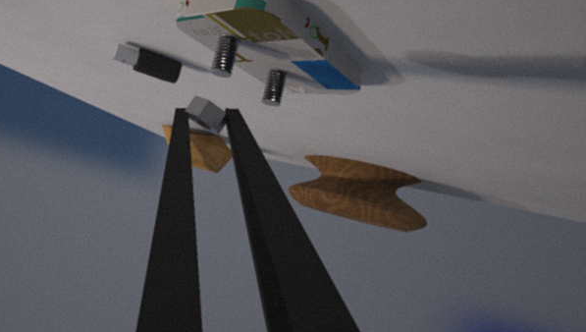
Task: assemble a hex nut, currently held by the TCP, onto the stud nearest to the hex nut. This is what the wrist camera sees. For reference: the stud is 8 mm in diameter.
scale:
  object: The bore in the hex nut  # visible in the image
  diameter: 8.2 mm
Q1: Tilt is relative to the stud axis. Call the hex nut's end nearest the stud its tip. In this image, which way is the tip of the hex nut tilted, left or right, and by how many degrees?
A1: Right, 18 degrees
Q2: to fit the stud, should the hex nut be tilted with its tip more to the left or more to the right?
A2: left
